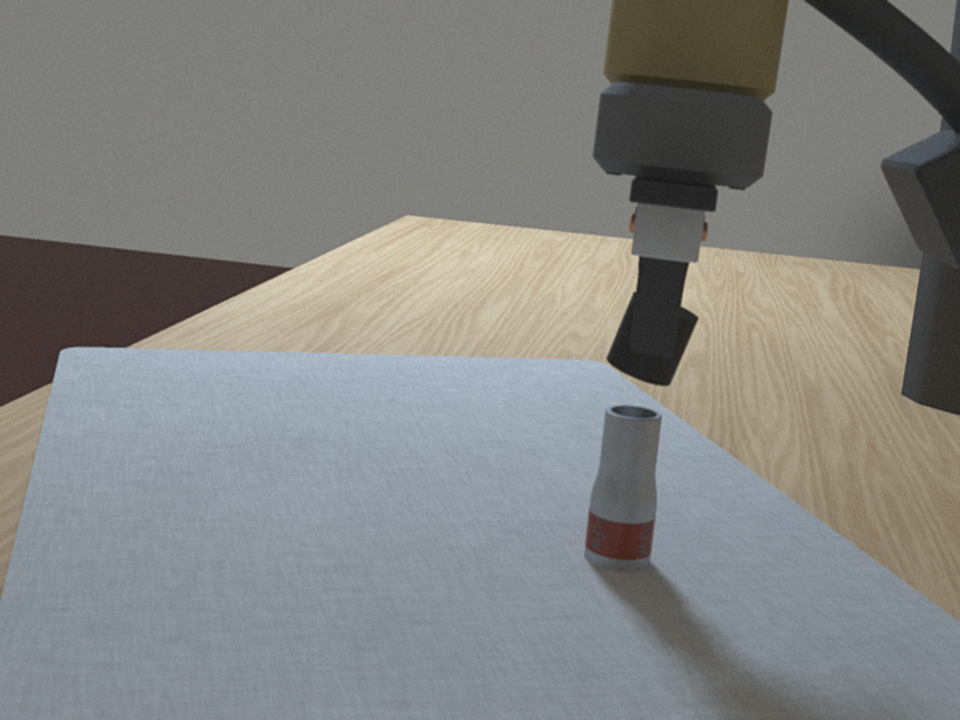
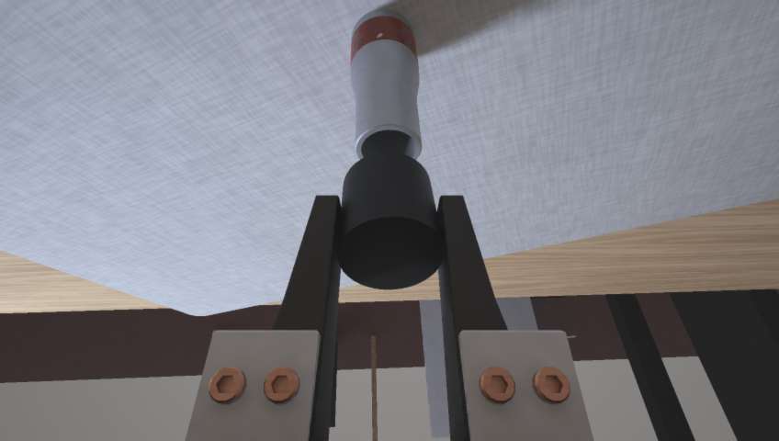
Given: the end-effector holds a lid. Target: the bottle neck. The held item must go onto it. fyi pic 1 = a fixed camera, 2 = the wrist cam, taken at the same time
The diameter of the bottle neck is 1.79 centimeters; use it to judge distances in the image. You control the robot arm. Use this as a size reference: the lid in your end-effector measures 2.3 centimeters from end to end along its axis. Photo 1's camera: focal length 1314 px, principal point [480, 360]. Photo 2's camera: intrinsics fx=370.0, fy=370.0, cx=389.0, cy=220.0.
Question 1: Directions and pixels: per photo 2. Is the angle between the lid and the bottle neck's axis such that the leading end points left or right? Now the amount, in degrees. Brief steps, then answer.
Leading end at [386, 189]
20 mm back along its center line: [390, 247]
If it were straight, that would be at [390, 262]
The difference has a component of 1.1 px right
At about 4.68 px/mm, that's 1.1 / 4.68 = 0.2 mm
Its tail end leans asin(0.2 / 20) = 1° that way, so its leading end points left
=> left, 1°
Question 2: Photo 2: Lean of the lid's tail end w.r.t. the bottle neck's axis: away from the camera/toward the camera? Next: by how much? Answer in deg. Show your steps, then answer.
If it were straight, the lid would be seen about 53° from end-on
It's seen about 37° from end-on
Its tail end leans 53 - 37 = 16° toward the camera, so its leading end points away from the camera
=> toward, 16°
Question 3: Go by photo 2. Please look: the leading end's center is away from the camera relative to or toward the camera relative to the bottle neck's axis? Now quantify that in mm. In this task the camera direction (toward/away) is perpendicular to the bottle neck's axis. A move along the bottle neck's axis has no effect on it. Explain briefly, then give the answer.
Photo 2: leading end at [386, 189], bottle neck at [388, 150]
Photo 1: leading end at [638, 371], bottle neck at [633, 411]
Let g be the gap along the axis, d the offset away from photo 2's camera, and s the offset to the right in photo 2
s ≈ -0.9 mm
In photo 2 it looks 9.5 mm out along the axis: 0.73 g + 0.68 d = 9.5
In photo 1 it looks -0.1 mm across the axis (right is positive): -1.0 d + 0.02 s = -0.1
Solving: g = 12.9 mm, d = 0.1 mm
=> away, 0.1 mm
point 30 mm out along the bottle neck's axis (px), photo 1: [644, 318]
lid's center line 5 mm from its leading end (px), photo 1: [644, 357]
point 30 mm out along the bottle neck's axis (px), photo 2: [393, 250]
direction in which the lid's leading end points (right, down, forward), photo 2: [-0.04, -0.67, 0.74]
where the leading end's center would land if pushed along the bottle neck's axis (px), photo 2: [385, 150]
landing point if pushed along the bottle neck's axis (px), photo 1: [633, 411]
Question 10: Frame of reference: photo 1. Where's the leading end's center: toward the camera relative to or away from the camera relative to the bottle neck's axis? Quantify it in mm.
away, 0.9 mm
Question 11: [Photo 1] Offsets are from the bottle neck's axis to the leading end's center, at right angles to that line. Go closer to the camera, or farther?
Closer.
